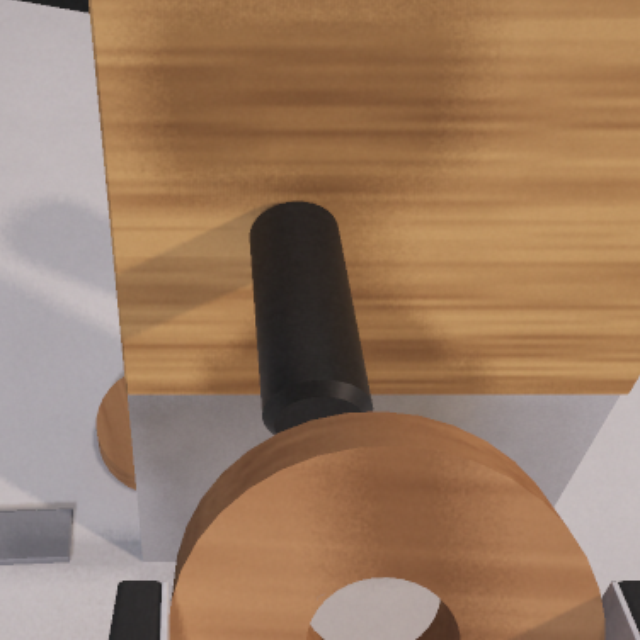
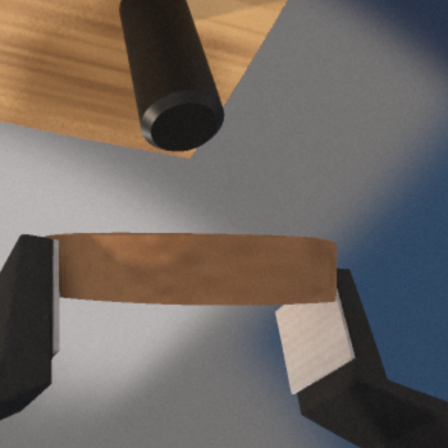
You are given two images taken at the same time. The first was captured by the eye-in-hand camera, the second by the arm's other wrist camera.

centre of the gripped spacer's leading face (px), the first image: [370, 593]
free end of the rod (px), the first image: [318, 423]
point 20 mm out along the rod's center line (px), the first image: [335, 552]
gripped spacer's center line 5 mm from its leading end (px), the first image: [376, 620]
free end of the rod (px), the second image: [184, 128]
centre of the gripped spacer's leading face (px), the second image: [188, 247]
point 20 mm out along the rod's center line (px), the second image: [204, 210]
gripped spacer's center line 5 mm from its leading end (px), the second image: [186, 277]
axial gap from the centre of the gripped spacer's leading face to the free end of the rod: 26.5 mm
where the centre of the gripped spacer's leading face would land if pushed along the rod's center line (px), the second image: [164, 133]
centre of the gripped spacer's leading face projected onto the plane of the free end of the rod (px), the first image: [341, 414]

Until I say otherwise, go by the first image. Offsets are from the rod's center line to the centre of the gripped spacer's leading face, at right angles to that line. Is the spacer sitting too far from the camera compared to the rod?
No

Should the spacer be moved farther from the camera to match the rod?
Yes

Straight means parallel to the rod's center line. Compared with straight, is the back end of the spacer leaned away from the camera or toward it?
Toward the camera

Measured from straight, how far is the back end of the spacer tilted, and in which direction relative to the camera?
31°, toward the camera

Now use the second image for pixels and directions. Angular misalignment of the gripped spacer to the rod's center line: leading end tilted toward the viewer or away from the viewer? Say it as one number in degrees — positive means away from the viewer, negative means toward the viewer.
-28
